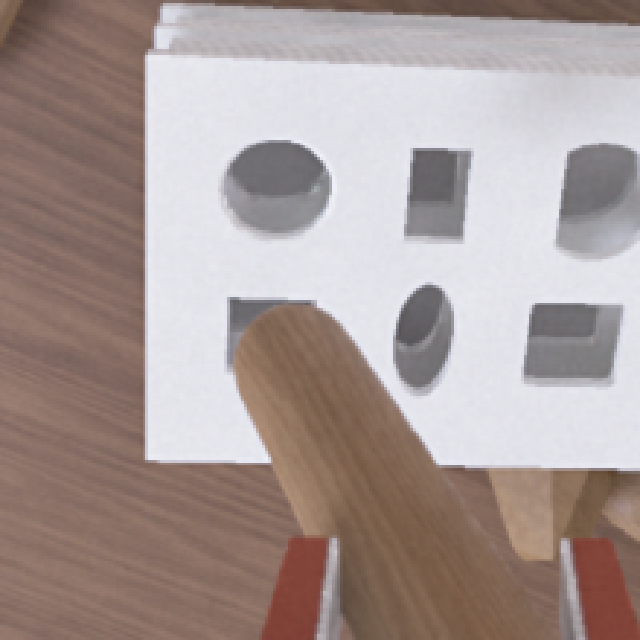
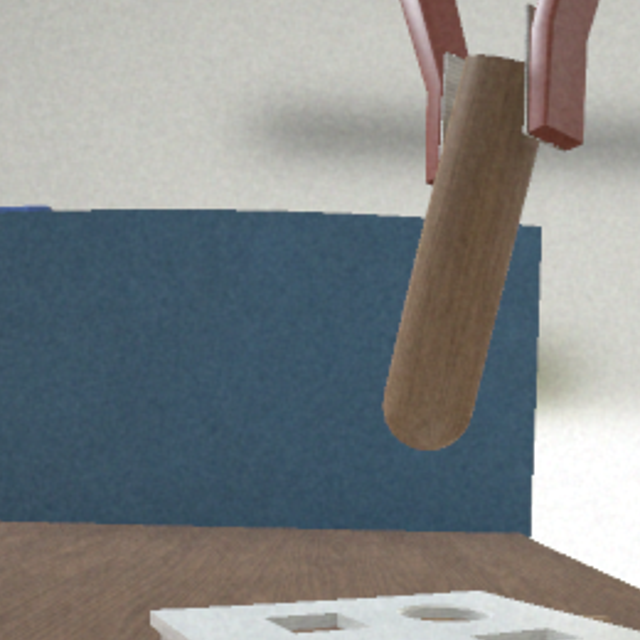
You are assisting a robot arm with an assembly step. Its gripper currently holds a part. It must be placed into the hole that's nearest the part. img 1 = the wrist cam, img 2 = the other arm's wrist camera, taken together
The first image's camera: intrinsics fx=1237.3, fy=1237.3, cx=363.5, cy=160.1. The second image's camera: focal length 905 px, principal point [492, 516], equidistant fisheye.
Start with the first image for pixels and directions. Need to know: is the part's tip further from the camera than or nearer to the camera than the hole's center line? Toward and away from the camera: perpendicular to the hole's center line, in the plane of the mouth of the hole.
Further

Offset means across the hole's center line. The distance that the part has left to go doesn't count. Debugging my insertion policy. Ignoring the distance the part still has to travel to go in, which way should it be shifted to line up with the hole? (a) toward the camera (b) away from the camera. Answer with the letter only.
a
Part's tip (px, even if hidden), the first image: [279, 337]

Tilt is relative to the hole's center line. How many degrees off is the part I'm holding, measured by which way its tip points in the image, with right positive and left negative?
-15.8°

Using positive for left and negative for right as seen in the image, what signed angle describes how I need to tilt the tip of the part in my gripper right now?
-15.8°
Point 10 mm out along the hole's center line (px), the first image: [277, 211]
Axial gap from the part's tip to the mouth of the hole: 44.1 mm
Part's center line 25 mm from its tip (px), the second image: [440, 354]
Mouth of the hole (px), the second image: [445, 612]

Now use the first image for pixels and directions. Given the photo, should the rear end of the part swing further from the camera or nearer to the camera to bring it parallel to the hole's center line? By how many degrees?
2.8° further
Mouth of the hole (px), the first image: [277, 191]
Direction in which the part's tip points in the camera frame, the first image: [-0.33, -0.35, 0.88]
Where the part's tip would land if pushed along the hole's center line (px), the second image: [413, 615]
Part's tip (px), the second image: [418, 447]
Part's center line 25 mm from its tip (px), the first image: [317, 404]
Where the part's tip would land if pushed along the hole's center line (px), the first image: [279, 233]

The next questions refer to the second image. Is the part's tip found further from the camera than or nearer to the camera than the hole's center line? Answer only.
Nearer

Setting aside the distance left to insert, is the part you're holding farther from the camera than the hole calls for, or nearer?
Nearer
